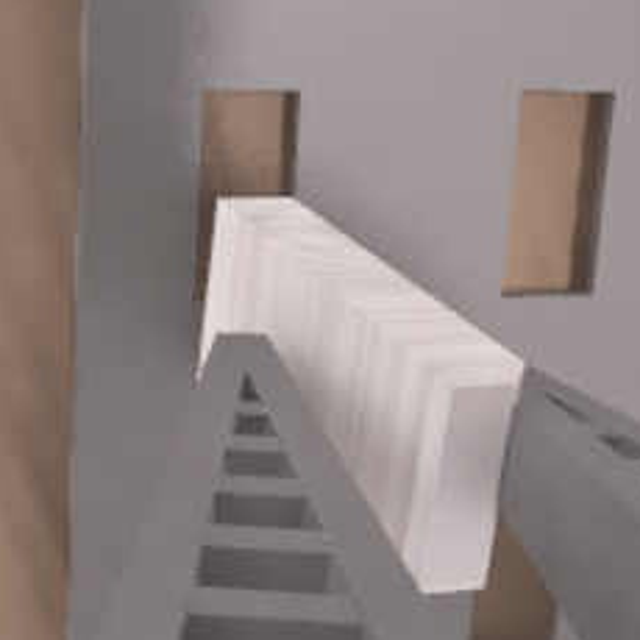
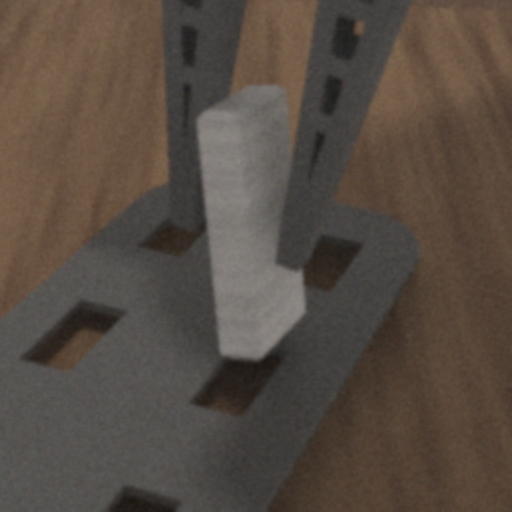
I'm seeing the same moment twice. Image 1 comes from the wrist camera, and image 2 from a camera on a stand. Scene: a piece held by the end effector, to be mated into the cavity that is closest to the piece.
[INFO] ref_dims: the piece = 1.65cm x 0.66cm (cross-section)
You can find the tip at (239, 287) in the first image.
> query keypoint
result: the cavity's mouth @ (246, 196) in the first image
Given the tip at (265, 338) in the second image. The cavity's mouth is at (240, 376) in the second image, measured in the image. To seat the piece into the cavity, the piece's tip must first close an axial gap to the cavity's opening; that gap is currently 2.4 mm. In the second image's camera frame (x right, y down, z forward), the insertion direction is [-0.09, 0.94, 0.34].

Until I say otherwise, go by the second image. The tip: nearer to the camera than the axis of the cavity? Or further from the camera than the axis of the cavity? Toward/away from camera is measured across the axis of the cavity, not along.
Further

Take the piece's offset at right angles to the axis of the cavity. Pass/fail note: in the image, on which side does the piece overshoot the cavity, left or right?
Right

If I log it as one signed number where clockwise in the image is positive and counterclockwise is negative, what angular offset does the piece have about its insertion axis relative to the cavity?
2.2°

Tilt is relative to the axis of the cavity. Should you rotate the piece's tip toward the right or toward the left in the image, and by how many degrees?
Toward the left, 8.1°

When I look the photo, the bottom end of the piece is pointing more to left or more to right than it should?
right

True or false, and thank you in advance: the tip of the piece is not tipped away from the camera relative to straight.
True

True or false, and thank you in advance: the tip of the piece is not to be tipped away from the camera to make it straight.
False
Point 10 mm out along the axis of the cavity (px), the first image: (274, 223)
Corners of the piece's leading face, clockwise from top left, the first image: (223, 206), (274, 205), (254, 365), (204, 367)
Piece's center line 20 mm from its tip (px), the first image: (342, 378)
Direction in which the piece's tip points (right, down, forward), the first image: [-0.28, -0.35, 0.90]
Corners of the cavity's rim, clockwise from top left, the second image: (238, 338), (289, 351), (242, 417), (188, 403)
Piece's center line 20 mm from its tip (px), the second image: (253, 215)
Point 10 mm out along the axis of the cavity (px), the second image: (243, 318)
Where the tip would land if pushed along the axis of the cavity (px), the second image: (264, 352)
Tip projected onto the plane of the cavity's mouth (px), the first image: (233, 280)
